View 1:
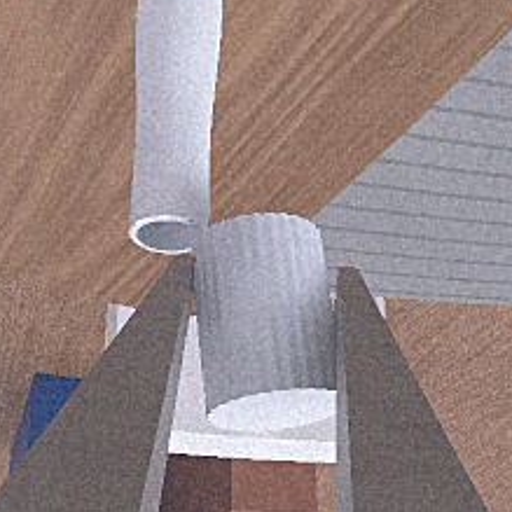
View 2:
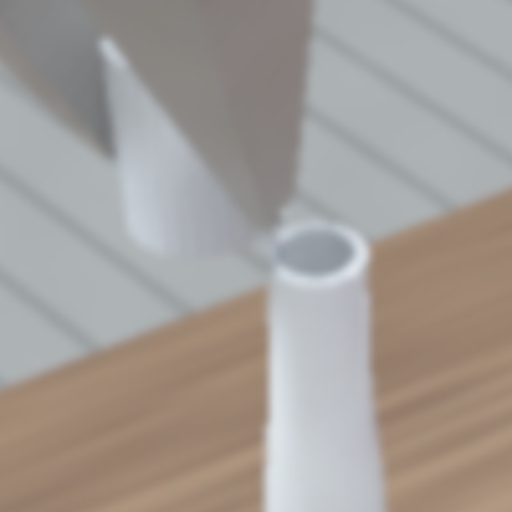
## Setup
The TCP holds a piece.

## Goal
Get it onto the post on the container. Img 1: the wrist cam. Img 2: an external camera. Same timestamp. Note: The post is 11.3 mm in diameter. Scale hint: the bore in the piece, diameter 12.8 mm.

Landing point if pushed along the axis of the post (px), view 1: [255, 223]
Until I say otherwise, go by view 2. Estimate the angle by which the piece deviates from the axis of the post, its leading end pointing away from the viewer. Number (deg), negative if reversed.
-4.2
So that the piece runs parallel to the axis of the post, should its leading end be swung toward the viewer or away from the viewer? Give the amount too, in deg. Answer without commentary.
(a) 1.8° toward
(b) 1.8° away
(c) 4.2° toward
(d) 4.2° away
d
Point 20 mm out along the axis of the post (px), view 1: [163, 365]
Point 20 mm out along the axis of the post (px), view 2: [311, 111]
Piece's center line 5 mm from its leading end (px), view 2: [201, 177]
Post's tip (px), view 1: [168, 236]
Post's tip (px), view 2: [316, 252]
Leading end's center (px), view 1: [255, 244]
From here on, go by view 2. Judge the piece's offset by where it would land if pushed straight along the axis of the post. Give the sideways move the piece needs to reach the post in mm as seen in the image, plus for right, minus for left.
+12.2 mm
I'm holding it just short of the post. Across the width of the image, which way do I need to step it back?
To the right.
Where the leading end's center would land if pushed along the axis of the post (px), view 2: [208, 236]
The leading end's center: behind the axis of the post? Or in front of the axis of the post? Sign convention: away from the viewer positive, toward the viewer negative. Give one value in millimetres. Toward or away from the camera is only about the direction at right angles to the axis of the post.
3.9
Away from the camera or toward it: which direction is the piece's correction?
Toward the camera.
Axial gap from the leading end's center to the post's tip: 3.3 mm
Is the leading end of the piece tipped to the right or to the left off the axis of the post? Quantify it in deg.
Right, 4.0°
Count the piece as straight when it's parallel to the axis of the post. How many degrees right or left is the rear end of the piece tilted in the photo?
4.0° left.
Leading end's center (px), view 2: [207, 213]
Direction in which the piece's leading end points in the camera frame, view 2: [0.05, 0.83, 0.56]
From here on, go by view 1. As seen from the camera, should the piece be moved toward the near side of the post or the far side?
far
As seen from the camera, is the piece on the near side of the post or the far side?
near
